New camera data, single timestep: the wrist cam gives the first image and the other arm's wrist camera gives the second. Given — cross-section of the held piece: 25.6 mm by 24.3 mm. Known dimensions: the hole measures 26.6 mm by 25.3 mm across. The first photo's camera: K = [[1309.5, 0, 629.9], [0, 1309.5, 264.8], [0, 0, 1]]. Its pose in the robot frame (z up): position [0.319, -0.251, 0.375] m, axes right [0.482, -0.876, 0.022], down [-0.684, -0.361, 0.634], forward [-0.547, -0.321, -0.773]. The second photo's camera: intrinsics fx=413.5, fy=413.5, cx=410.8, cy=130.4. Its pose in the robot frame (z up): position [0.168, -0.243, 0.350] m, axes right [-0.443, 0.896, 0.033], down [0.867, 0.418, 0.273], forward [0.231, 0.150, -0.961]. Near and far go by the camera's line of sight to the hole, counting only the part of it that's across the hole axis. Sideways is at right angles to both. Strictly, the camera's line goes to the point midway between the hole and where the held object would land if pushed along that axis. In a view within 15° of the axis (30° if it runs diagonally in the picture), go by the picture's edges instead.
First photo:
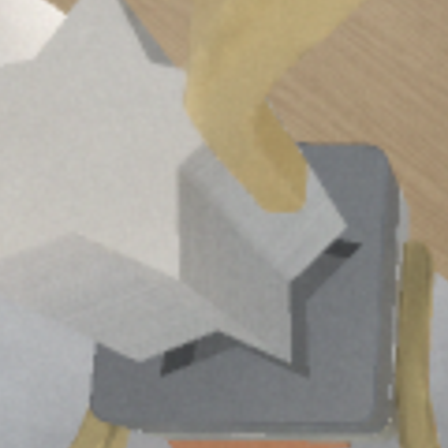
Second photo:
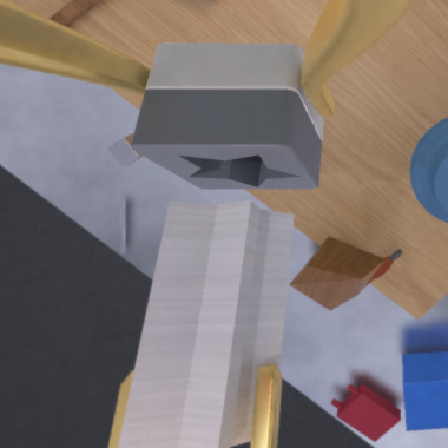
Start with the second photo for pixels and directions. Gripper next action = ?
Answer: It's lined up and straight, so guide it straight in.
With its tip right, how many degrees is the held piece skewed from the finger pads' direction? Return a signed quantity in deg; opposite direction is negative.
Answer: +1.0
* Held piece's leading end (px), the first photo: (223, 261)
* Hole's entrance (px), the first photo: (242, 279)
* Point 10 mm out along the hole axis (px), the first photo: (220, 260)
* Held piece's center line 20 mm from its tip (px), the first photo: (169, 212)
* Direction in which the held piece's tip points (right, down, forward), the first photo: [-0.05, 0.22, 0.97]
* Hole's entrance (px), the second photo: (238, 171)
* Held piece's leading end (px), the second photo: (231, 211)
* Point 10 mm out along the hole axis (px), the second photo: (231, 215)
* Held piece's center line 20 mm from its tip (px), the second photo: (216, 310)
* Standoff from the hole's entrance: 9.2 mm
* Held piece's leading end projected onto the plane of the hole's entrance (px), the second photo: (237, 171)
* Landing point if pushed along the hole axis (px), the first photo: (243, 278)
